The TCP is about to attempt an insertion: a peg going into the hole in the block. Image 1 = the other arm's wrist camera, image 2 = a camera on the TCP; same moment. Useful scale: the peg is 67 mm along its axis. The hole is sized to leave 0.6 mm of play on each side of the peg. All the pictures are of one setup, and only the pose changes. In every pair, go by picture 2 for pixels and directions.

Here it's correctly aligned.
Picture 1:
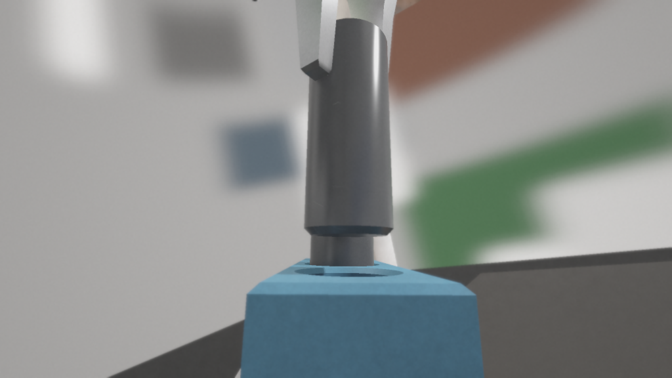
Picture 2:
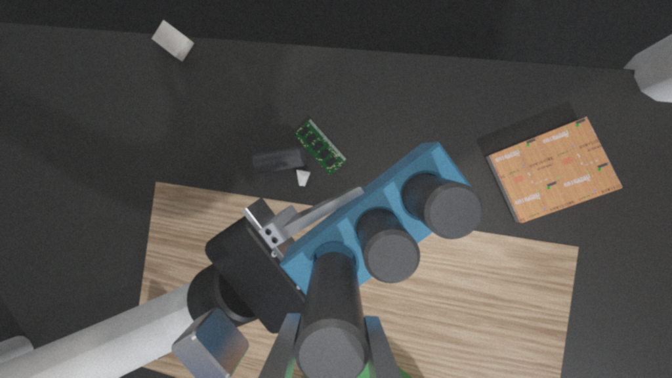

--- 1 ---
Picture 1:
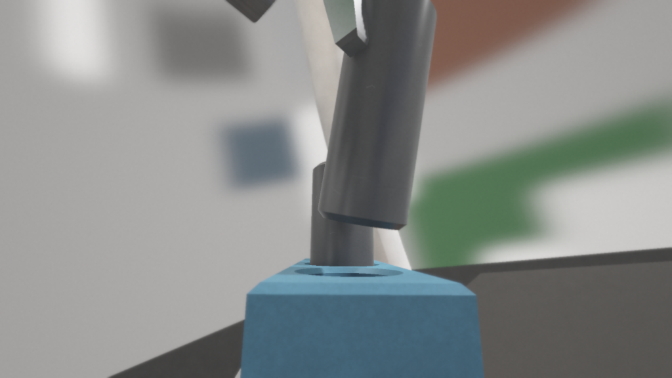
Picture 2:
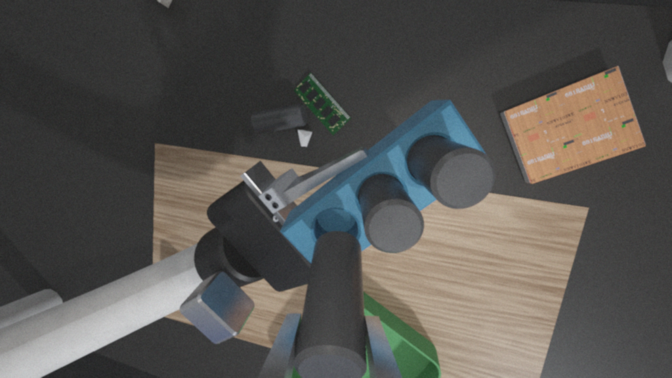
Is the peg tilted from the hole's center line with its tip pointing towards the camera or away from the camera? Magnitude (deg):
12° towards
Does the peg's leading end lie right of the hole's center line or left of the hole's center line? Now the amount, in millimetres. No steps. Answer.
1.8 mm right
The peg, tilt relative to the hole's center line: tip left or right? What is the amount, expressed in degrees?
1° right
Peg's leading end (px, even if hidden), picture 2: (337, 247)

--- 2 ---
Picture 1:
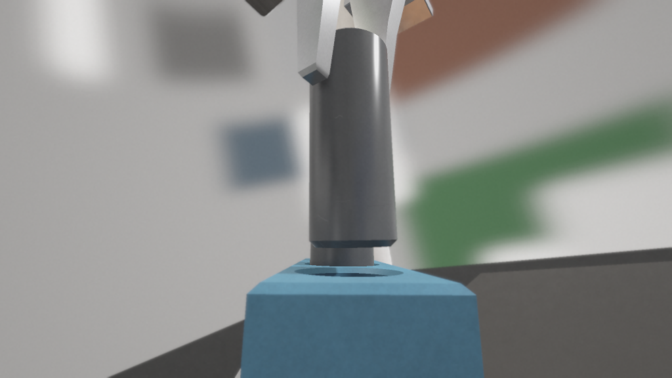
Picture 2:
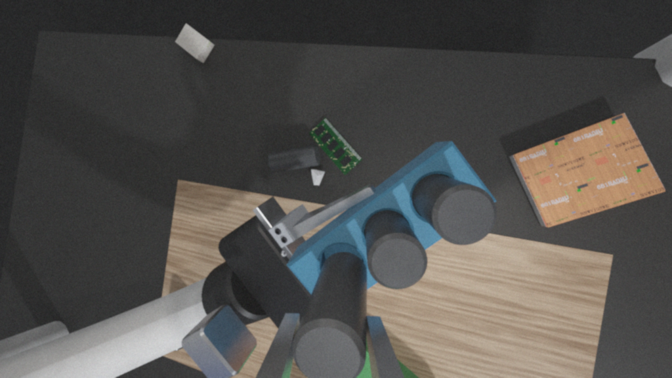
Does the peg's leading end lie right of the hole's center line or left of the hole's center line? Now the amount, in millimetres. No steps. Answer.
2.2 mm right
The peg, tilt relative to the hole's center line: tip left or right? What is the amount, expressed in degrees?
2° right
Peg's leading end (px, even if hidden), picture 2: (344, 272)

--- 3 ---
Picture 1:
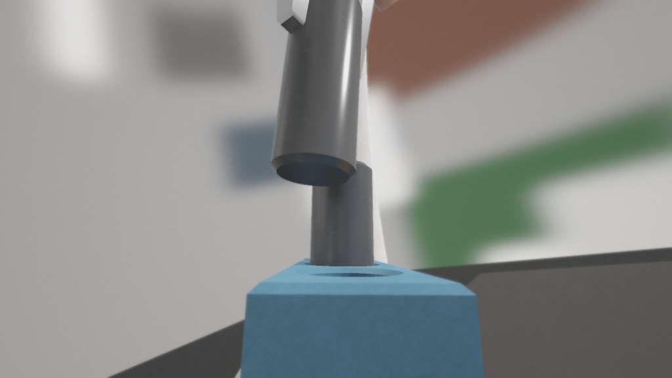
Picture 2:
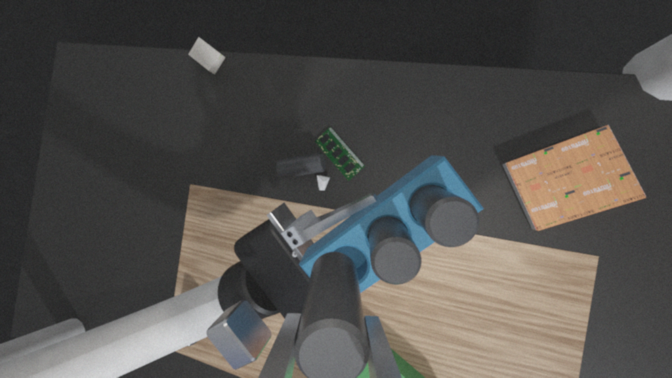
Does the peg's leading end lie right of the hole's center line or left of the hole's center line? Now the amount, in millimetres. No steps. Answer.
7.9 mm left
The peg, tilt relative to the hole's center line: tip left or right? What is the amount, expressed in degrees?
5° left
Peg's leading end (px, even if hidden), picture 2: (334, 271)

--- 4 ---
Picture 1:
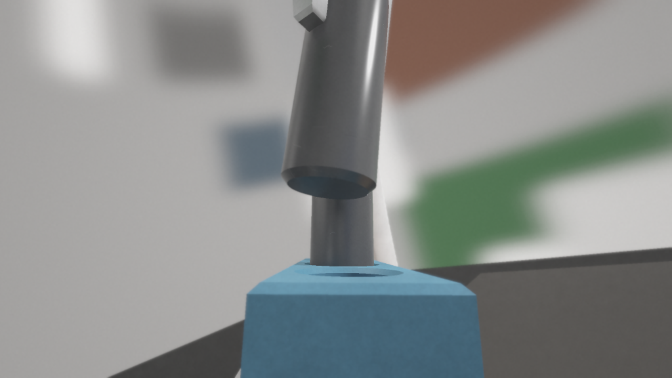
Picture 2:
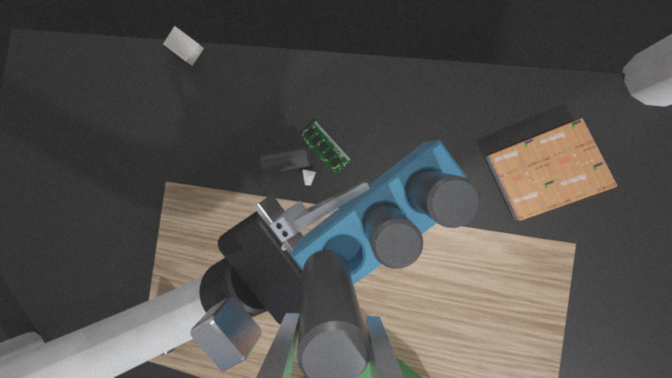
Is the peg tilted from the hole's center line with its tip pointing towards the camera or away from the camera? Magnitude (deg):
2° towards
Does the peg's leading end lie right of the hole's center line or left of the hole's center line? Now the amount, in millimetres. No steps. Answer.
10.3 mm left
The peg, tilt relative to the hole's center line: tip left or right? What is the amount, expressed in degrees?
6° left
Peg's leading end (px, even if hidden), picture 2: (325, 269)

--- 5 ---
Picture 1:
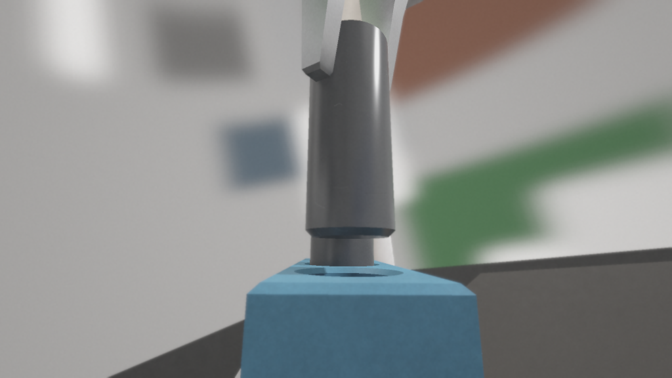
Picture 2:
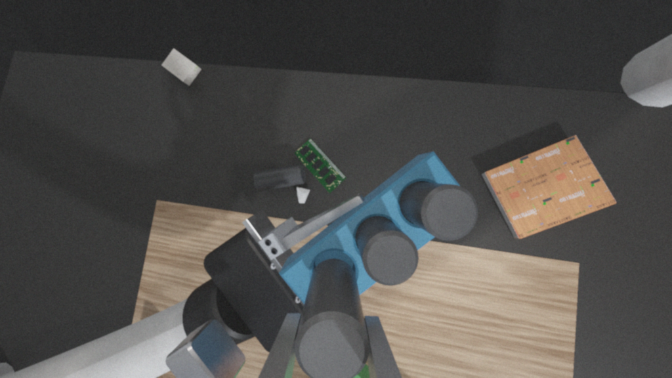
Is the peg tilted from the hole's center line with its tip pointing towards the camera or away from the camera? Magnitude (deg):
1° away
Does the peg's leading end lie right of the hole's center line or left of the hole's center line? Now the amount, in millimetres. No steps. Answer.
0.0 mm
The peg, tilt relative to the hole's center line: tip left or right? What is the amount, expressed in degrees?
0°
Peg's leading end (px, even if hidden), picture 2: (333, 279)
